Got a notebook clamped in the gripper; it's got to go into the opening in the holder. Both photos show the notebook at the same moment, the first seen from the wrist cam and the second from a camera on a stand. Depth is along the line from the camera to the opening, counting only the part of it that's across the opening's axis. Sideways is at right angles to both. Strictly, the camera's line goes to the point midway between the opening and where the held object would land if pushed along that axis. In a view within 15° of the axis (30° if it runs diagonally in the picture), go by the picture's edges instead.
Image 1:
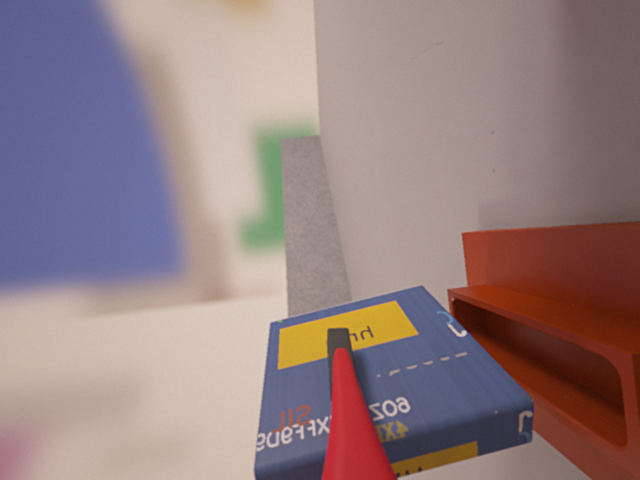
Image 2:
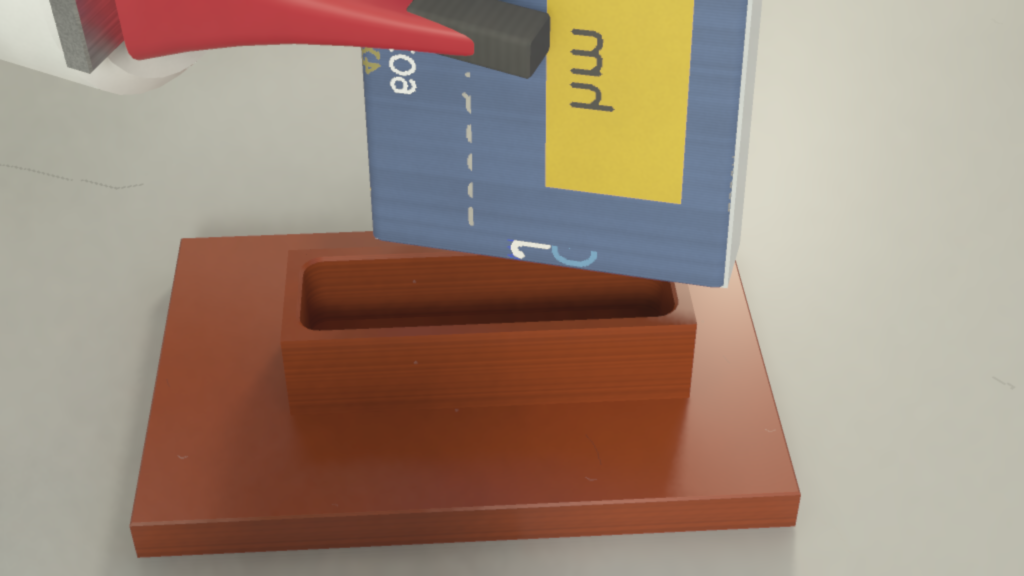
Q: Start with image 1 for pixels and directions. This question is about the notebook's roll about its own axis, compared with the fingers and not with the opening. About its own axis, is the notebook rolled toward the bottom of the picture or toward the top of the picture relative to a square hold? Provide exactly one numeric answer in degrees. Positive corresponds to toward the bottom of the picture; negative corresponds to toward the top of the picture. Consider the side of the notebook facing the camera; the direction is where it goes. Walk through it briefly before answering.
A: Across its leading end, its midline runs from (422, 298) to (533, 424)
Square in the fingers, that would run from (422, 290) to (531, 435)
So it's rolled about 9° toward the top of the picture
Final answer: -9
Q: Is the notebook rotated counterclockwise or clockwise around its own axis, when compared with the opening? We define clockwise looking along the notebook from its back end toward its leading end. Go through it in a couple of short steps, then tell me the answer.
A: Across its leading end, its midline runs from (422, 298) to (533, 424)
Matched to the opening, that would run from (426, 318) to (529, 389)
So it's rolled about 19° clockwise
Final answer: Clockwise
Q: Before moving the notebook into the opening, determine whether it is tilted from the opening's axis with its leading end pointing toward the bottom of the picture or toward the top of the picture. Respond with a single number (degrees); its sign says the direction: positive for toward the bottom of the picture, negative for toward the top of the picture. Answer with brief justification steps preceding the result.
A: Leading end at (461, 342)
50 mm back along its center line: (346, 372)
If it were straight, that would be at (343, 357)
The difference has a component of 14.6 px toward the bottom of the picture
At about 2.66 px/mm, that's 14.6 / 2.66 = 5.5 mm
Its back end leans asin(5.5 / 50) = 6° that way, so its leading end points toward the top of the picture
Final answer: -6
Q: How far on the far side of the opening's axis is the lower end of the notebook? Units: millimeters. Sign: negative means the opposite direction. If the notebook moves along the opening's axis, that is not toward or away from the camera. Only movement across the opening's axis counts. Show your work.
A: Image 1: leading end at (461, 342), opening at (506, 347)
Image 2: leading end at (554, 240), opening at (486, 285)
Let g be the gap along the axis, d the offset away from image 1's camera, and s the offset downward in image 1
s ≈ -3.6 mm
In image 1 it looks 15.1 mm out along the axis: 0.85 g + 0.52 d + 0.01 s = 15.1
In image 2 it looks 14.0 mm across the axis (right is positive): 0.9 d - 0.44 s = 14.0
Solving: g = 9.4 mm, d = 13.8 mm
Final answer: 13.8
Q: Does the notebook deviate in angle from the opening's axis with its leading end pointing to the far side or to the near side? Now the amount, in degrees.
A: 3° to the near side
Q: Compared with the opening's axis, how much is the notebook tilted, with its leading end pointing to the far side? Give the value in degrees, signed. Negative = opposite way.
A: -3
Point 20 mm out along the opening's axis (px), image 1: (453, 354)
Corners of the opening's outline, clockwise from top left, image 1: (450, 296), (616, 362), (626, 457), (455, 340)
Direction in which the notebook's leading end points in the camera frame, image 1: [0.97, -0.23, 0.03]
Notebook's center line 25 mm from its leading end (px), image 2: (556, 130)
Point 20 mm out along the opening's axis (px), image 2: (485, 208)
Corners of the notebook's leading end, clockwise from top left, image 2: (400, 196), (739, 242), (725, 289), (371, 239)
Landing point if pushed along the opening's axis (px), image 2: (553, 275)
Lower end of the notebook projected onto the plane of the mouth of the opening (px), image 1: (483, 340)
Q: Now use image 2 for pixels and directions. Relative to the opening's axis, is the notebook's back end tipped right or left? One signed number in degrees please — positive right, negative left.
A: 0
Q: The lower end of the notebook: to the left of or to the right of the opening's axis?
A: Right
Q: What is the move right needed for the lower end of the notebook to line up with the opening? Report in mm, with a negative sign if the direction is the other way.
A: -13.9
